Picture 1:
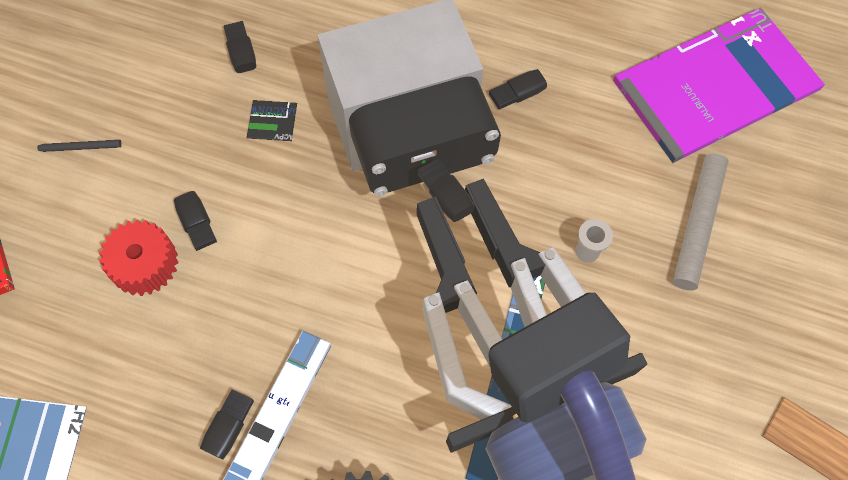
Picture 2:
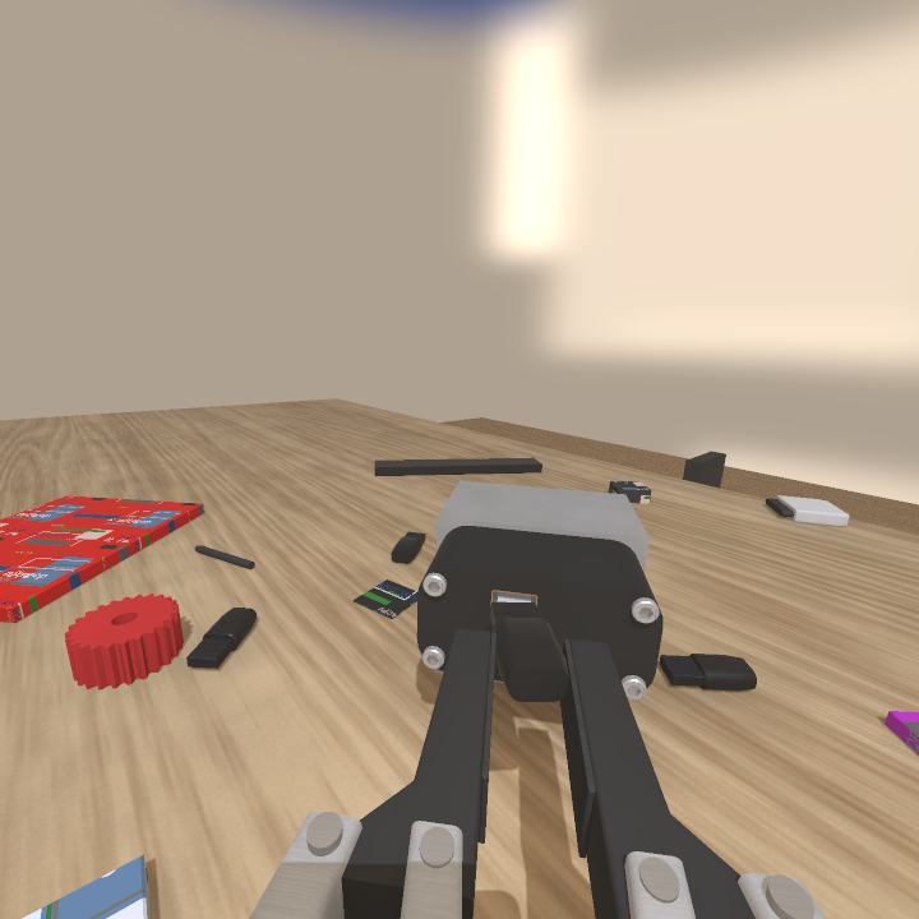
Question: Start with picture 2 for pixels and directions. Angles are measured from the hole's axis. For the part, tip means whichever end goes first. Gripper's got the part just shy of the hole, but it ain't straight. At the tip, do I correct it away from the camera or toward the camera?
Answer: Toward
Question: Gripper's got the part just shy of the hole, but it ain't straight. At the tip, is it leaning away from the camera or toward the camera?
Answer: Away
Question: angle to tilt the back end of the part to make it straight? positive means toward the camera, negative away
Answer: -7°
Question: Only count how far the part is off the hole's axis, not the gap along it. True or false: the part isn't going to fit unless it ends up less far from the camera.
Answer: False
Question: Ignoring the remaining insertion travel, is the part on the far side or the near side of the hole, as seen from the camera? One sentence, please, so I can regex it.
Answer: It is on the near side.
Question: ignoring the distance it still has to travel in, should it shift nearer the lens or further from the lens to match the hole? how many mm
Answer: further from the lens, 1.4 mm
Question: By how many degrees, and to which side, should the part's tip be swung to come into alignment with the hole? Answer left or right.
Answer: 13 degrees, right
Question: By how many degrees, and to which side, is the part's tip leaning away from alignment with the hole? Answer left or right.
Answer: 13 degrees, left
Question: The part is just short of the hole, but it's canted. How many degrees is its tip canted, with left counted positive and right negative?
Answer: +13°
